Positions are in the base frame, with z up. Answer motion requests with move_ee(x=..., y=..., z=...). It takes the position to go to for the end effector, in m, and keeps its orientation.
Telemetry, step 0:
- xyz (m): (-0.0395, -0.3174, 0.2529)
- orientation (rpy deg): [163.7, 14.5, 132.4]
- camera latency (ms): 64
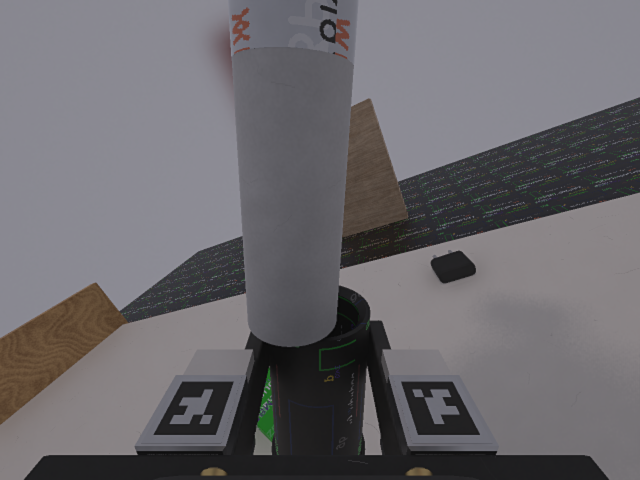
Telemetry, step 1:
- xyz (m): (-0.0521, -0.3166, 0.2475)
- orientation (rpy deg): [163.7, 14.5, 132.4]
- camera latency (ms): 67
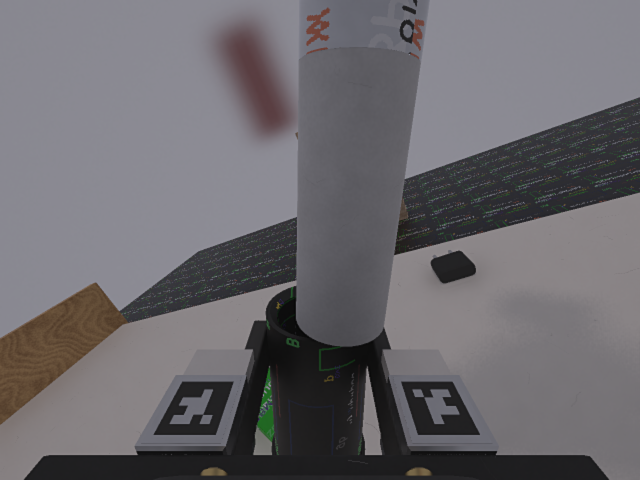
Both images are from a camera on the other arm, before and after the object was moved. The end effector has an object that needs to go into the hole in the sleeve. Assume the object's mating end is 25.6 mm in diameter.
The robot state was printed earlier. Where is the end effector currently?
(-0.0521, -0.3166, 0.2475)

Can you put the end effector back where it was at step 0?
move_ee(x=-0.0395, y=-0.3174, z=0.2529)
